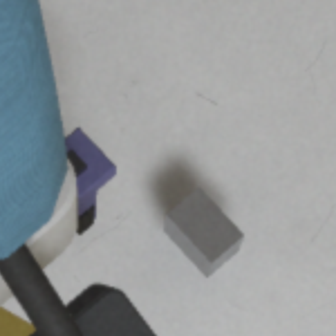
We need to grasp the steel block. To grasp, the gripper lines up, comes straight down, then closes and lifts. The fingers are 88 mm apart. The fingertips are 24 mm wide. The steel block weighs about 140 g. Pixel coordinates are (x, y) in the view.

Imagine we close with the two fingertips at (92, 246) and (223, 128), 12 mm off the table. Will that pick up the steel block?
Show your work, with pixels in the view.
Way in: clear.
Between the pads: nothing. They close 4 mm to the side of it.
Answer: No
